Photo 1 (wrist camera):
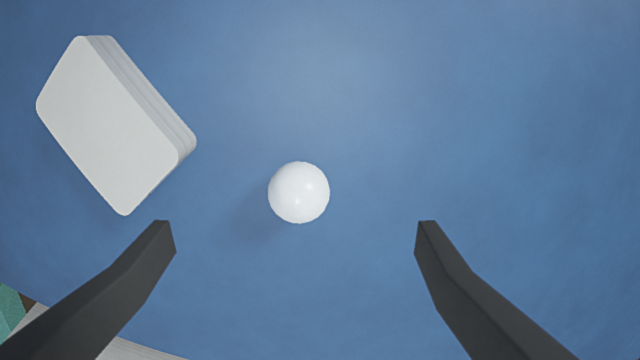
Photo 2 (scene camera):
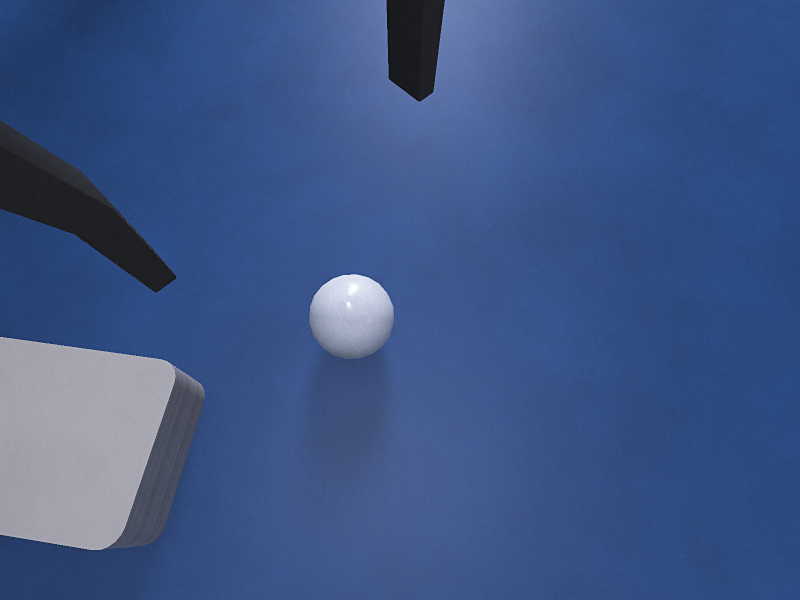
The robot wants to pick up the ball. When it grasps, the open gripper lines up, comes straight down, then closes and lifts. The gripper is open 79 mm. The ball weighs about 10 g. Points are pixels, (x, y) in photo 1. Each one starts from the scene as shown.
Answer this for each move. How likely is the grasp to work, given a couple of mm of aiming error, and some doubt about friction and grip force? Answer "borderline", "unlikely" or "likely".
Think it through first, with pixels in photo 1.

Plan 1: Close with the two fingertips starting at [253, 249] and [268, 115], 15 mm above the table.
Way in: clear.
The fingers overlap it by 8 mm from their tips.
They only catch its edge, so the first finger pushes it aside.
Answer: unlikely

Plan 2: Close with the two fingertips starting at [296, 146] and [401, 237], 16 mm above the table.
Way in: clear.
The fingers overlap it by 12 mm from their tips.
They only catch its edge, so the first finger pushes it aside.
Answer: unlikely

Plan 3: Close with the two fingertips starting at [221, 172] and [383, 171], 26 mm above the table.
Way in: clear.
The fingers overlap it by 4 mm from their tips.
They meet a corner or a slope.
That's too steep for friction to hold.
Answer: unlikely

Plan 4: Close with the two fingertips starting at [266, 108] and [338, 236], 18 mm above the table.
Way in: clear.
The fingers overlap it by 14 mm from their tips.
Width at the pads: 31 mm
Once gripped, the pads press on it about 15° from head-on.
Weight: about 10 g
Center of mass: [298, 192], 7 mm horizontally from the middle of where it's gripped
The pads can hold that.
Answer: likely
